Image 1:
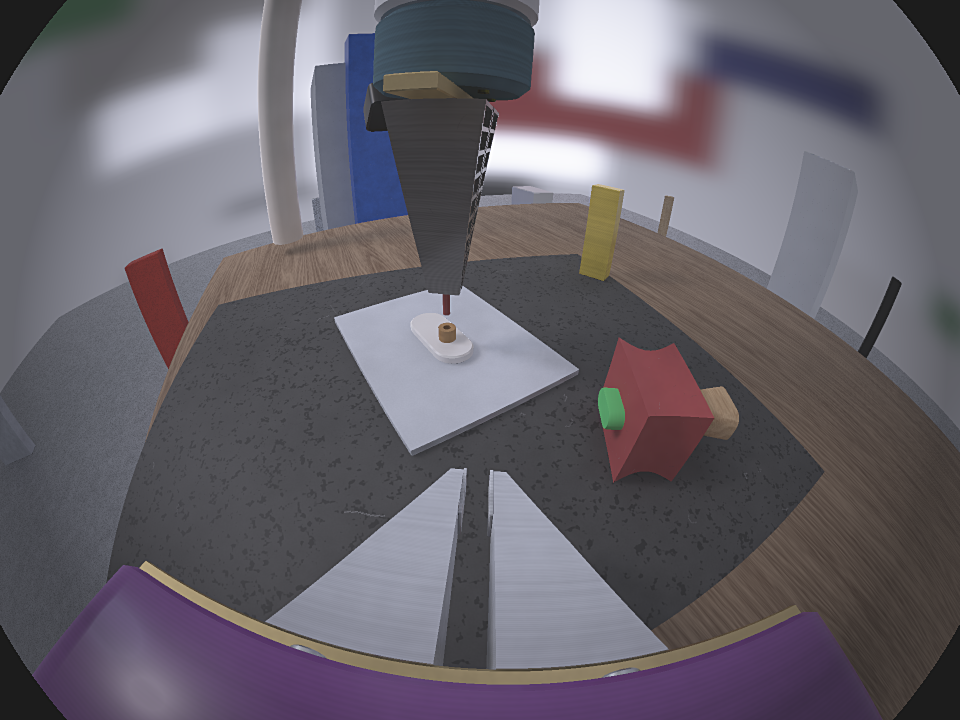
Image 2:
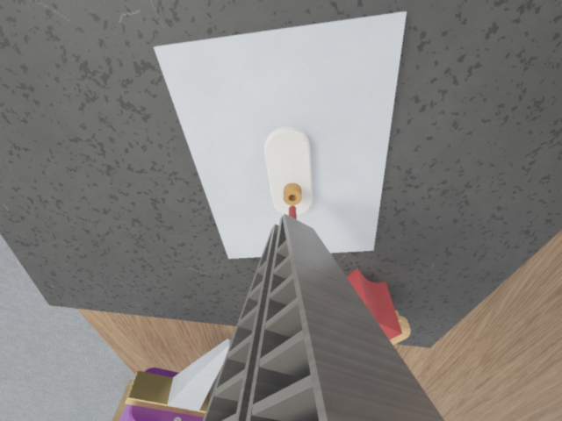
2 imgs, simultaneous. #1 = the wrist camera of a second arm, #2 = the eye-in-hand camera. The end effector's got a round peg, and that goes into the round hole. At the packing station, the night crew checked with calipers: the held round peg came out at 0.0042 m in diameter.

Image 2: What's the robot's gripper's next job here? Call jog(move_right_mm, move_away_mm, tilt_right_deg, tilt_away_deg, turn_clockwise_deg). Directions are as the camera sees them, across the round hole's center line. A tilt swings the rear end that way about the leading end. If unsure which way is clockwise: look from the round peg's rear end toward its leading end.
jog(0.0, -0.2, 0, 0, 0)
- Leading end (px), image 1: (446, 314)
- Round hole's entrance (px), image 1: (447, 327)
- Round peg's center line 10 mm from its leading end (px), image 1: (446, 298)
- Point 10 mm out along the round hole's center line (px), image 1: (446, 312)
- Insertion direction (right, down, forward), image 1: [-0.02, 0.79, 0.61]
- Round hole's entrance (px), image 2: (292, 198)
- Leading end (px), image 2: (292, 208)
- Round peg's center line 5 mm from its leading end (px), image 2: (292, 214)
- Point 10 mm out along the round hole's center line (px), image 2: (292, 209)
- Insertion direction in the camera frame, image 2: [0.03, -0.62, 0.78]
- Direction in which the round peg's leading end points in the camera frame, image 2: [0.03, -0.62, 0.78]
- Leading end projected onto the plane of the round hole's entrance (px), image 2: (292, 198)
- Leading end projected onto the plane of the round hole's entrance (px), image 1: (447, 327)
